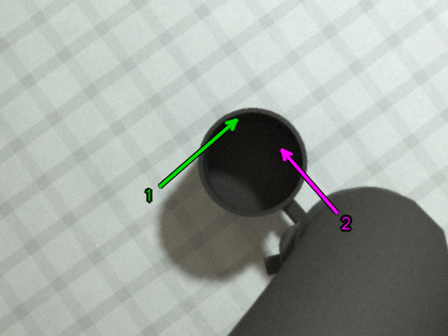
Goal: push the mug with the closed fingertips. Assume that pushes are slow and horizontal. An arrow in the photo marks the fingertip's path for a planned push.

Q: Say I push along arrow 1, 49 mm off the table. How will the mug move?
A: It slides, and turns clockwise by about 55° (seen from above).
